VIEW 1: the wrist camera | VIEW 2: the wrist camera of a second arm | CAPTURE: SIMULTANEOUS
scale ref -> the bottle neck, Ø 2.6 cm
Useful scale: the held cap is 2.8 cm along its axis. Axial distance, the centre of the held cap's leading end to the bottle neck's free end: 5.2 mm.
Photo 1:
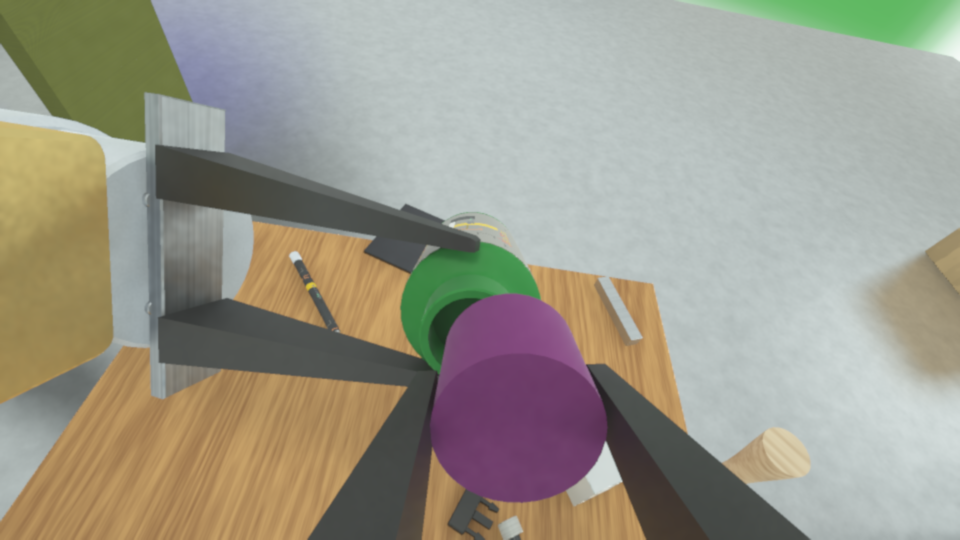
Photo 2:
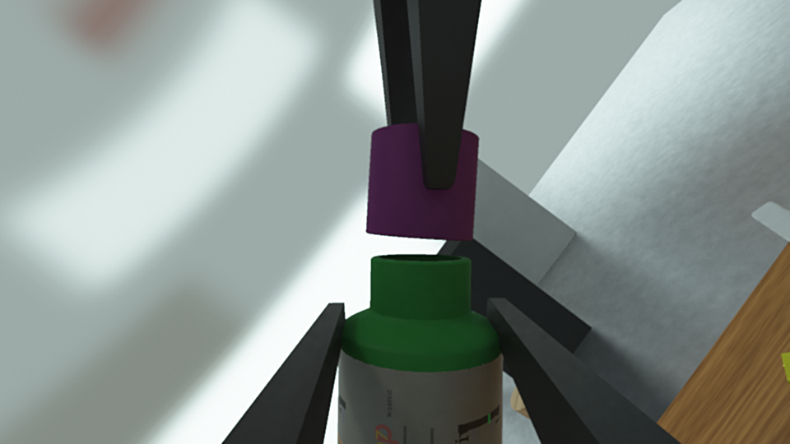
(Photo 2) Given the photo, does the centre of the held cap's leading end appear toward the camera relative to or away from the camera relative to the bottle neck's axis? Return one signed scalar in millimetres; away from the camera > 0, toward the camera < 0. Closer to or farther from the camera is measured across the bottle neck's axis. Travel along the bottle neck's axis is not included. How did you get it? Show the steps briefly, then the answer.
Photo 2: leading end at x=418, y=236, bottle neck at x=420, y=257
Photo 1: leading end at x=509, y=353, bottle neck at x=470, y=338
Let g be the gap along the axis, d the offset away from photo 2's camera, and s the offset to the right in photo 2
s ≈ -0.5 mm
In photo 2 it looks 6.0 mm out along the axis: 1.0 g + 0.09 d = 6.0
In photo 1 it looks 9.3 mm across the axis (right is positive): 0.98 d - 0.2 s = 9.3
Solving: g = 5.2 mm, d = 9.4 mm
Final answer: 9.4
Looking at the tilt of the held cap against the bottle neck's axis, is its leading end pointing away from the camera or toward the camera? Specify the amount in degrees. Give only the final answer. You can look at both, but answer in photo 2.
Away, 1°
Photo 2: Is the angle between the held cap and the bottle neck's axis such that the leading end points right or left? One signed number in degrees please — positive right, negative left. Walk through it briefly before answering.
Leading end at x=418, y=236
10 mm back along its center line: x=420, y=201
If it were straight, that would be at x=419, y=201
The difference has a component of 1.7 px right
At about 3.47 px/mm, that's 1.7 / 3.47 = 0.5 mm
Its back end leans asin(0.5 / 10) = 3° that way, so its leading end points left
Final answer: -3
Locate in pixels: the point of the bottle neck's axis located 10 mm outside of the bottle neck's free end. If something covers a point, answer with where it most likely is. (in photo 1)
x=470, y=356
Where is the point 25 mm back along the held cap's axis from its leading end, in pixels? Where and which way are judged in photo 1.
x=516, y=420
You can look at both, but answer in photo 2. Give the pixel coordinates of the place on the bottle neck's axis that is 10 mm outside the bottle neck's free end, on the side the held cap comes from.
x=420, y=219
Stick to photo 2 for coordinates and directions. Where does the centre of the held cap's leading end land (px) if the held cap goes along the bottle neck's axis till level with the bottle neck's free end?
x=418, y=254
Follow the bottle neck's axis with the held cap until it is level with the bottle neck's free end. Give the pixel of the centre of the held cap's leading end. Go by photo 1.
x=507, y=344
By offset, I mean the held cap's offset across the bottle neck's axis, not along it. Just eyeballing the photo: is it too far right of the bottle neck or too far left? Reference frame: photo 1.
It's too far right.
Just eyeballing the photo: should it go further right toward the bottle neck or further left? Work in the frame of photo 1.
It should go further left.
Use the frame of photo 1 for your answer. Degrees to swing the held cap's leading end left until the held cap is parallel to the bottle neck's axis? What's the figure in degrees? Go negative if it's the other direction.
2
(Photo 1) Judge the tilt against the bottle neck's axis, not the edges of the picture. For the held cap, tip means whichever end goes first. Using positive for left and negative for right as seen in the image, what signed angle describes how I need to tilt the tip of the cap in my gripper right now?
2°
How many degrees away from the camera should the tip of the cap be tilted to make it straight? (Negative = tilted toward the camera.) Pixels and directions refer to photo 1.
2°
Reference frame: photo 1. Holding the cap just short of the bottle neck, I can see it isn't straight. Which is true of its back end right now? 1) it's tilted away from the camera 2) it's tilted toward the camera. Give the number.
1
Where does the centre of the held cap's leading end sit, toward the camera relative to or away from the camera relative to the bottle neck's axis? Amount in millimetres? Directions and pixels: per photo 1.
Away, 2.4 mm
